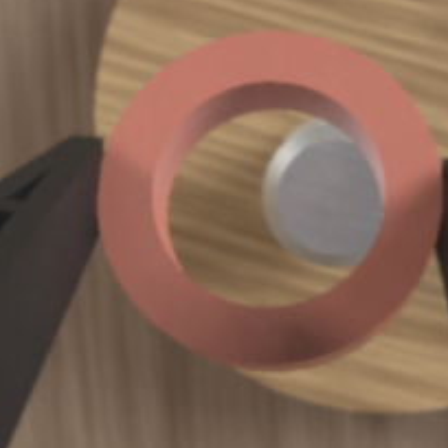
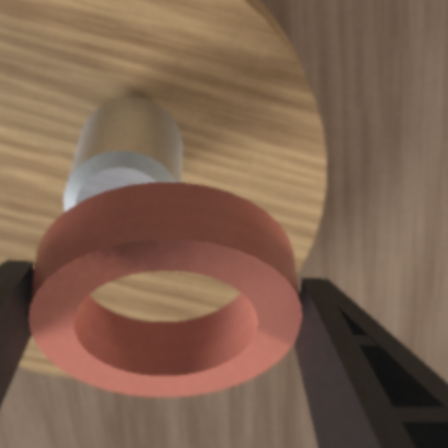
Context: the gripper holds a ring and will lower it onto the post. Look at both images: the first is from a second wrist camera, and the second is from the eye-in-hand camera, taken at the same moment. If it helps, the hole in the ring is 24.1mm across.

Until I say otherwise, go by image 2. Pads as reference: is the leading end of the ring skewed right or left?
Left
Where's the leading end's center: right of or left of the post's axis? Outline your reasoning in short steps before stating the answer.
Leading end at [164, 271], post at [122, 211]
Gap along the axis ≈ 17.8 mm
Pushed straight on, it lands at [166, 212]
Its miss has a component of 44.8 px right
Scale that way ≈ 6.4 px/mm
Offset = 44.8 / 6.4 = 7.0 mm
Final answer: Right
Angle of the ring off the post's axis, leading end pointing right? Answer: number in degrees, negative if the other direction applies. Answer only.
-3
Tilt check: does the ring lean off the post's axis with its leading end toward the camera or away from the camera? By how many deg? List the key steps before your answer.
Leading end at [164, 271]
10 mm back along its center line: [165, 330]
If it were straight, that would be at [163, 311]
The difference has a component of 21.9 px away from the camera
At about 6.36 px/mm, that's 21.9 / 6.36 = 3.4 mm
Its rear end leans asin(3.4 / 10) = 20° that way, so its leading end points toward the camera
Final answer: Toward, 20°
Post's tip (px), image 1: [335, 197]
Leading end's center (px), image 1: [274, 212]
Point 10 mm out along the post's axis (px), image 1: [336, 207]
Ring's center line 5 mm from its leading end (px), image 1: [271, 201]
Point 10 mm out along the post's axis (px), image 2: [117, 241]
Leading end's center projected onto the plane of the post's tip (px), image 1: [280, 194]
